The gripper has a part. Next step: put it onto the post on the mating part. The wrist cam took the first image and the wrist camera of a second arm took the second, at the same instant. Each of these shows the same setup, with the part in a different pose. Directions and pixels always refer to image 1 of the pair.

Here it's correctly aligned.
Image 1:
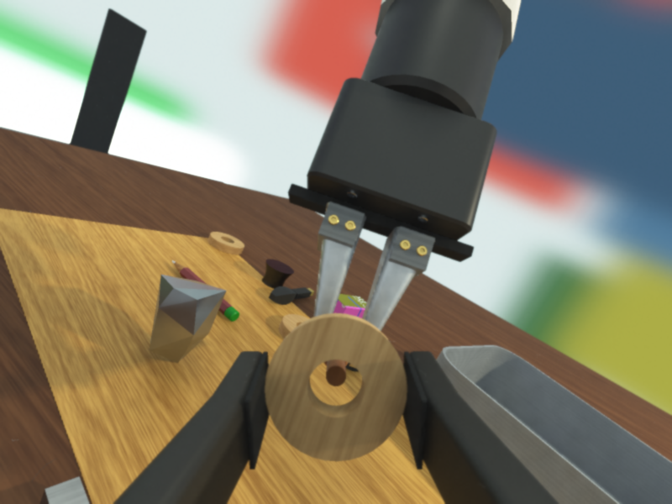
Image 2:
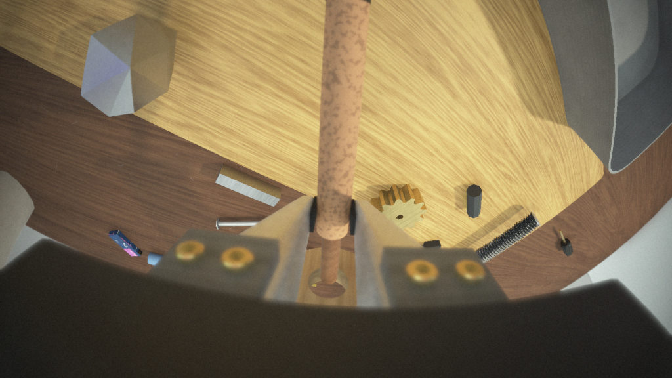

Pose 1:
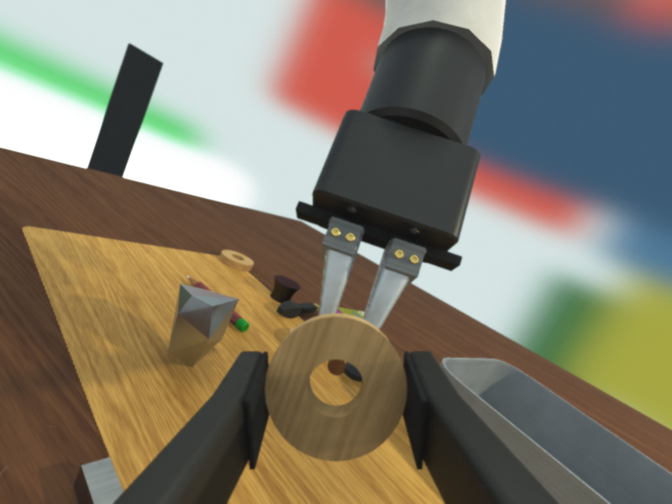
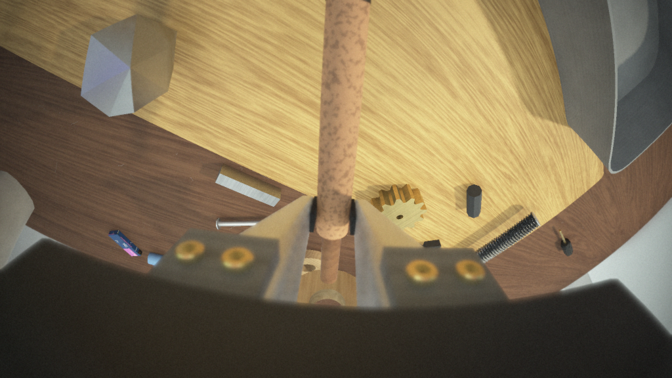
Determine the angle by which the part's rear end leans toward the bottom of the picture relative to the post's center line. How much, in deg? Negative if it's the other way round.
4

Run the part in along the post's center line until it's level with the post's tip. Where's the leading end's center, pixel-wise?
(337, 366)
